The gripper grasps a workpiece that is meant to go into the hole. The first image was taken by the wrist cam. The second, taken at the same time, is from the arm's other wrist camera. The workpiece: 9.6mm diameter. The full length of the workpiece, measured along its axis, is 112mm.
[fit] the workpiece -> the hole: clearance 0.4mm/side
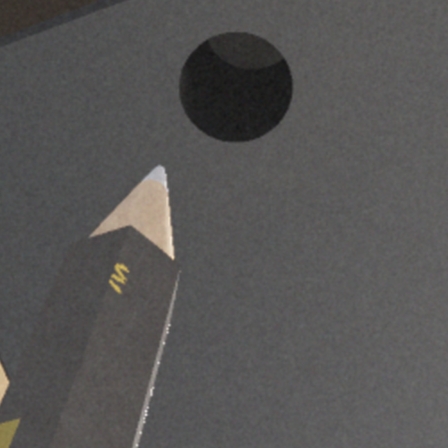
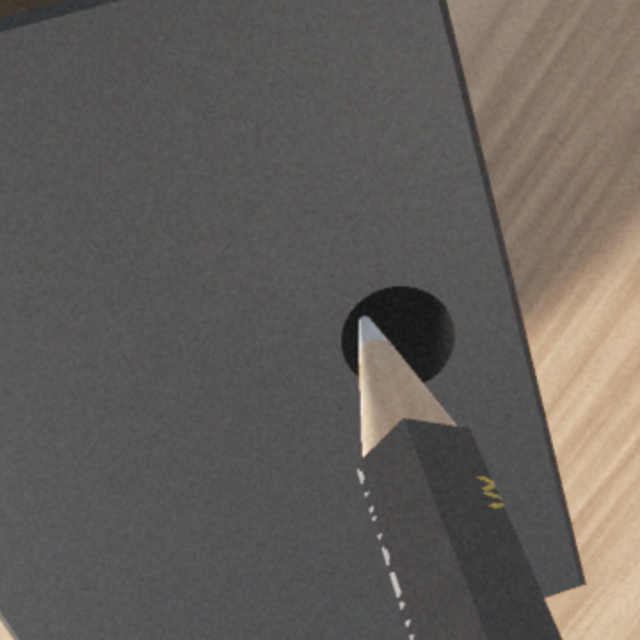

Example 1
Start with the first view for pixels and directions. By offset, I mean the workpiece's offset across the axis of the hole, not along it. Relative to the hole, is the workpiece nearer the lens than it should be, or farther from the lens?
Farther

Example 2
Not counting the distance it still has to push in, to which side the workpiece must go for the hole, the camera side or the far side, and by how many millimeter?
To the camera side, 6.4 mm.

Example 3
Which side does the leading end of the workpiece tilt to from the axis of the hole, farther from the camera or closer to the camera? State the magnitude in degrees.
0.0 deg
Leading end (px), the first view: (159, 170)
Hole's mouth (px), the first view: (235, 88)
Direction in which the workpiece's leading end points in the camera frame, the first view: [0.19, -0.49, 0.85]
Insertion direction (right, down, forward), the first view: [0.19, -0.49, 0.85]
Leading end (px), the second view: (364, 321)
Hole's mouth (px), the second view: (398, 339)
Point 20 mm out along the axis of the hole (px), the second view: (446, 457)
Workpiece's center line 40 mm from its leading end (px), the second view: (477, 621)
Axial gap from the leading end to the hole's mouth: 8.5 mm
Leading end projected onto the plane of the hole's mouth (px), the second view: (347, 276)
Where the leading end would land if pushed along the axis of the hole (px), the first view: (170, 138)

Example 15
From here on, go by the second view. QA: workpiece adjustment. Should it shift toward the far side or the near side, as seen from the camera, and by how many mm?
Far side, 7.4 mm

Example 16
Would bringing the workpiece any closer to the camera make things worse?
Yes
